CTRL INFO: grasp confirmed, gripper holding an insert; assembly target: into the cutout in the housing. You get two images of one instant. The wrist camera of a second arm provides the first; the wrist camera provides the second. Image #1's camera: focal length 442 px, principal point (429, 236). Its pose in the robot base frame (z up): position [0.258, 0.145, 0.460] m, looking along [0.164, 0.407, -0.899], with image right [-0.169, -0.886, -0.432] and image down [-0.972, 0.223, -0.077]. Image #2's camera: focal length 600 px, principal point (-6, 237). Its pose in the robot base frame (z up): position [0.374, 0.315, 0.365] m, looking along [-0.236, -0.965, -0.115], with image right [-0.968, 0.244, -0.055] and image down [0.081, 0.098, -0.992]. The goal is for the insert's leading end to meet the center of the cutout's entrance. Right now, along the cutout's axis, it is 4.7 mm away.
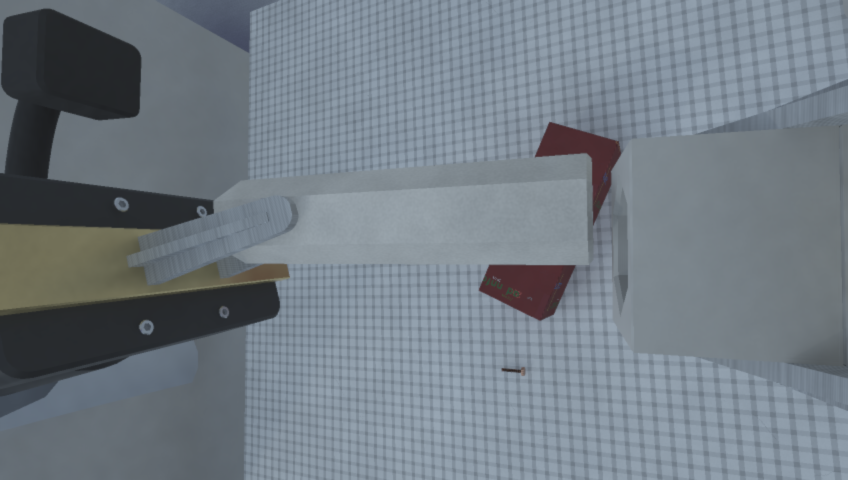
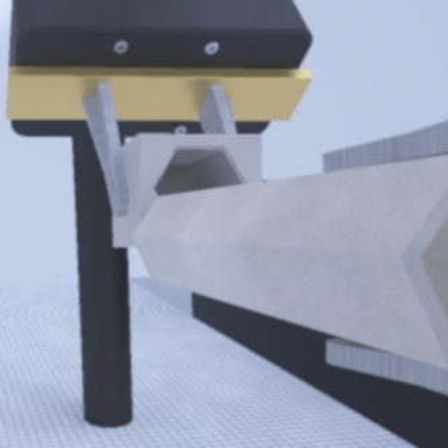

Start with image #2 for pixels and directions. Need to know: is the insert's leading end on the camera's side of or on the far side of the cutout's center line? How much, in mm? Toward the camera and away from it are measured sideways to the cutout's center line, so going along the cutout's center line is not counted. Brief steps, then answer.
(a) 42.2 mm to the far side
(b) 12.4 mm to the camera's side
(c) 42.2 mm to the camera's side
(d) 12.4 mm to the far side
Image #2: tip at (177, 239), cutout at (201, 189)
Image #1: tip at (592, 209), cutout at (619, 245)
Let g be the gap along the axis, d the offset away from image #2's camera, and s the offset downward in image #2
s ≈ 13.9 mm
In image #2 it looks -10.9 mm out along the axis: 0.37 g + 0.92 d - 0.09 s = -10.9
In image #1 it looks 6.3 mm out along the axis: 0.99 g - 0.02 d + 0.1 s = 6.3
Solving: g = 4.7 mm, d = -12.4 mm
=> b
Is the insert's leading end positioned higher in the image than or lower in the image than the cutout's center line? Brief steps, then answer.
Tip at (177, 239), cutout at (201, 189)
Gap along the axis ≈ 4.7 mm
Pushed straight in, it lands at (172, 240)
Its miss has a component of 44.2 px down in the image
Scale that way ≈ 3.18 px/mm
Offset = 44.2 / 3.18 = 13.9 mm
=> lower
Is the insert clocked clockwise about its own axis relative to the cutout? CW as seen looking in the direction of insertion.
yes
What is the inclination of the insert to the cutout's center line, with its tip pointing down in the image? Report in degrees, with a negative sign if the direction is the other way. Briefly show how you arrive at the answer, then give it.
Tip at (177, 239)
50 mm back along its center line: (254, 245)
If it were straight, that would be at (252, 233)
The difference has a component of 12.9 px down in the image
At about 4.5 px/mm, that's 12.9 / 4.5 = 2.9 mm
Its back end leans asin(2.9 / 50) = 3° that way, so its tip points up in the image
=> -3
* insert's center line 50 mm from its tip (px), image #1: (414, 215)
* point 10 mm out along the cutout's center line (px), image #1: (572, 245)
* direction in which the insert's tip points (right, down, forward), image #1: [0.94, -0.02, -0.35]
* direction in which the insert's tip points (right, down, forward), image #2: [-0.04, -0.02, 1.00]
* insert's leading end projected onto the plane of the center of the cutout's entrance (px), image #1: (611, 208)
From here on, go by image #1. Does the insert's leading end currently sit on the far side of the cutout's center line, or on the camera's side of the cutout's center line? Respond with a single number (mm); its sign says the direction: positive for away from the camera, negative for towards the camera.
+16.5
